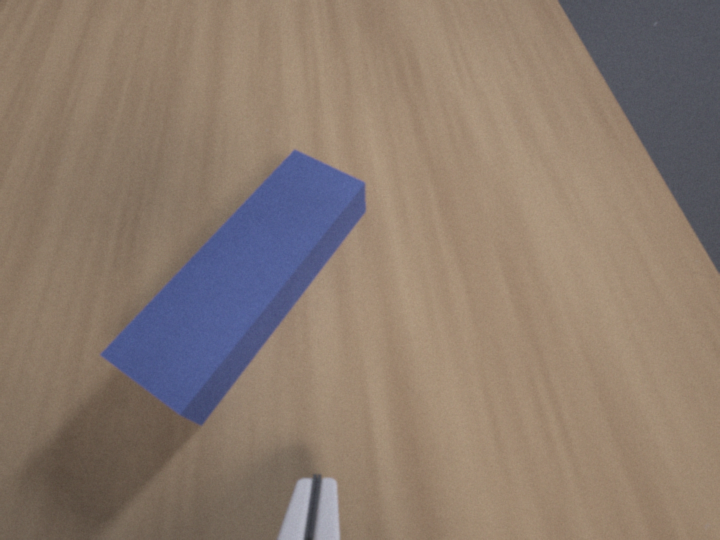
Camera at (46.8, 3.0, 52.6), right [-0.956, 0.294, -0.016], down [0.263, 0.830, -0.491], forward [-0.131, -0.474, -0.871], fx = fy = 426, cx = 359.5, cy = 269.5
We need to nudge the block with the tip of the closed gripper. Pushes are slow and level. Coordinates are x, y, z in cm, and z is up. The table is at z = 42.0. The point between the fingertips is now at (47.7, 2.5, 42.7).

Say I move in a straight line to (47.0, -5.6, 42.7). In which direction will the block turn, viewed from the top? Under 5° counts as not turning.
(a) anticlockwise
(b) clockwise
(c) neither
a
